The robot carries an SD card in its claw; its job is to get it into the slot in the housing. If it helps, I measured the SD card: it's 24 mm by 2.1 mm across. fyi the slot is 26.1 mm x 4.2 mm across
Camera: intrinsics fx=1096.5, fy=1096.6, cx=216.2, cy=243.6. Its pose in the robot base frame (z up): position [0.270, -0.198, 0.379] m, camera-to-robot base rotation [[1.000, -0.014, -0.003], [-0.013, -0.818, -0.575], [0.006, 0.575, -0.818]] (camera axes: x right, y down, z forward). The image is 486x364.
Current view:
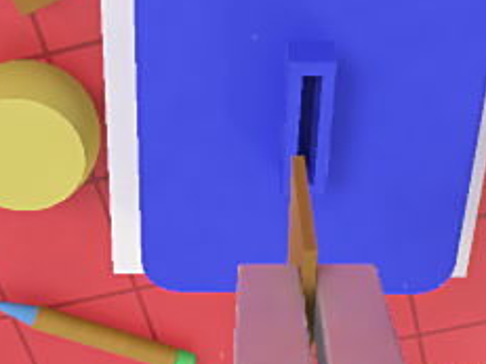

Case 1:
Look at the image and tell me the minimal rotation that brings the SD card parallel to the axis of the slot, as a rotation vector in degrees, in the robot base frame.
[4, 0, 0]

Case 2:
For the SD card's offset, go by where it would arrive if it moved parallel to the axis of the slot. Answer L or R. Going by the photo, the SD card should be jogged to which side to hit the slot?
R

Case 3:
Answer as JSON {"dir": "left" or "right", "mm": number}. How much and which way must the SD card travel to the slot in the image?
{"dir": "right", "mm": 4.6}

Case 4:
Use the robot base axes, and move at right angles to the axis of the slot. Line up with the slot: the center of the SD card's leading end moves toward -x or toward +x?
+x

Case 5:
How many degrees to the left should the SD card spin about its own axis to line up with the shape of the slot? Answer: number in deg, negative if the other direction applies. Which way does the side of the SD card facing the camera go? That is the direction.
-1

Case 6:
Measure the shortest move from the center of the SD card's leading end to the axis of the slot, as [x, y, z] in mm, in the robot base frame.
[5.3, -4.1, 0.0]

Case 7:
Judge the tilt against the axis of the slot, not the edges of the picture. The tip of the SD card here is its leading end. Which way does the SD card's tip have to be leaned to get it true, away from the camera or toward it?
Toward

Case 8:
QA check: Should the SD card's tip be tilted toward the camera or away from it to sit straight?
The tip should be tilted 4° toward the camera.

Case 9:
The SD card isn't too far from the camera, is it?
No, it isn't.

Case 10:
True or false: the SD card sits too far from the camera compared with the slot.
False
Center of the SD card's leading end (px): [295, 214]
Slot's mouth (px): [308, 132]
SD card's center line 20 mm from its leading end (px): [302, 275]
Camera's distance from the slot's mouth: 23.1 cm
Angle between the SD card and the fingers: 0 degrees
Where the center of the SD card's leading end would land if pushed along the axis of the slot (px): [283, 115]
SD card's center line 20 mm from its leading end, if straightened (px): [302, 281]
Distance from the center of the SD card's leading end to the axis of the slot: 6.7 mm
